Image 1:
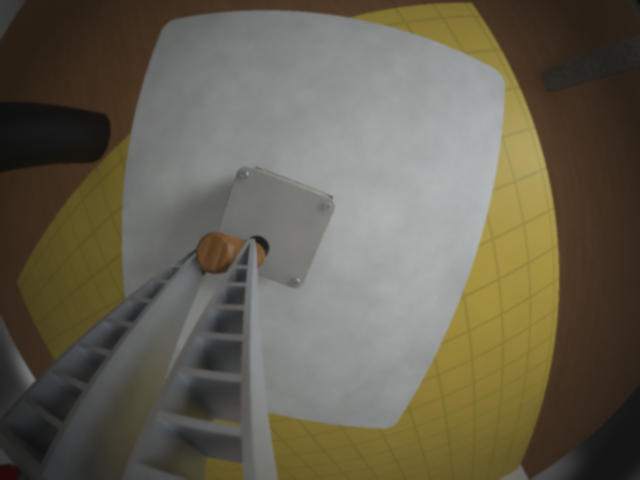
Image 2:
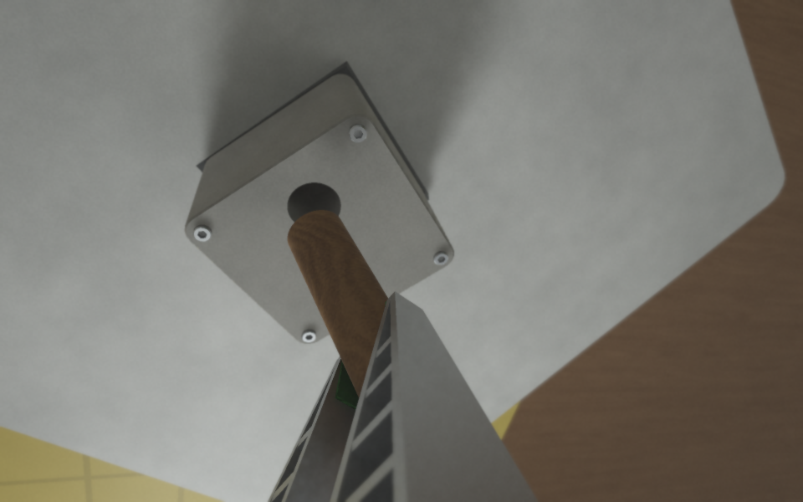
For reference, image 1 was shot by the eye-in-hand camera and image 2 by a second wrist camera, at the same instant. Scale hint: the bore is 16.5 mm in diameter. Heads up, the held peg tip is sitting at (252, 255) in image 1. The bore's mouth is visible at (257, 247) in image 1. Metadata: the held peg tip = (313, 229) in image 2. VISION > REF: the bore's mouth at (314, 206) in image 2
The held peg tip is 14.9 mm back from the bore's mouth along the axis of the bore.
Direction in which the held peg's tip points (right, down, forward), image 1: [0.00, 0.02, 1.00]
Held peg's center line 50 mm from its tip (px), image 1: (222, 253)
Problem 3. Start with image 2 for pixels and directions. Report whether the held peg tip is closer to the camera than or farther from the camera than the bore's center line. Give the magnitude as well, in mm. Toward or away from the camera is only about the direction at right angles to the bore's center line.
Closer, 1 mm
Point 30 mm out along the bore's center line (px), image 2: (320, 260)
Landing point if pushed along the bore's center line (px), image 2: (311, 205)
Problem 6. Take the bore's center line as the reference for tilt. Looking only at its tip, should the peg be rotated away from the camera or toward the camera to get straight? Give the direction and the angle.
Away from the camera, 11°
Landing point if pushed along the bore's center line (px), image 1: (257, 249)
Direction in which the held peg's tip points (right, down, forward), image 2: [-0.44, -0.63, 0.64]
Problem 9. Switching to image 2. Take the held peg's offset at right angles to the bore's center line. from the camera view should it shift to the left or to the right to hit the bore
to the right
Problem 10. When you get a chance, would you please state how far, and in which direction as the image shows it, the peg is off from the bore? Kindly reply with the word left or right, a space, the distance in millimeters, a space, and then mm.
left 1 mm
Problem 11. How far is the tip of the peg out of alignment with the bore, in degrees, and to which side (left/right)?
15 degrees, left
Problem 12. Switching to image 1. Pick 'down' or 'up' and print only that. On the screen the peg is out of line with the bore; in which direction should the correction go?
up
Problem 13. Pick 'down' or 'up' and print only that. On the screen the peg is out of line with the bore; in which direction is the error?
down
